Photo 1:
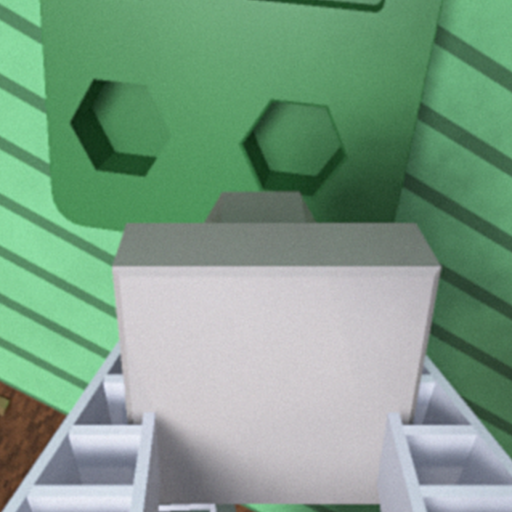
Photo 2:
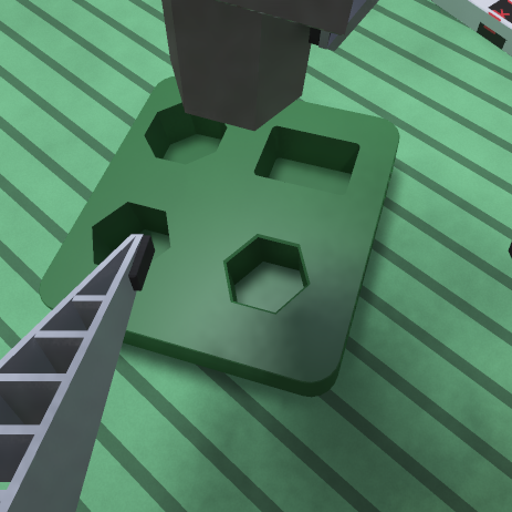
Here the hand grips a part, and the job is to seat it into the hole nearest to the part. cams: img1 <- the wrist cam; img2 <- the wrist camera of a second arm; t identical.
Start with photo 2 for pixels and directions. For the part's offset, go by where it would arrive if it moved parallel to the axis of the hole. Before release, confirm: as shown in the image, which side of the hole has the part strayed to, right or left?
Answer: Right

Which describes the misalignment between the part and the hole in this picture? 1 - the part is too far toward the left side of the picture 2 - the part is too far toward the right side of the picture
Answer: 2

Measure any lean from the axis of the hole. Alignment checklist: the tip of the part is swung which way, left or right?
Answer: left

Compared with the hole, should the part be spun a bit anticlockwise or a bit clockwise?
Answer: clockwise

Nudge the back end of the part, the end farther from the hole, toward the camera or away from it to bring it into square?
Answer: Away from it

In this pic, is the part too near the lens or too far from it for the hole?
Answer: Too far

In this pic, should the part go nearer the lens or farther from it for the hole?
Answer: Nearer
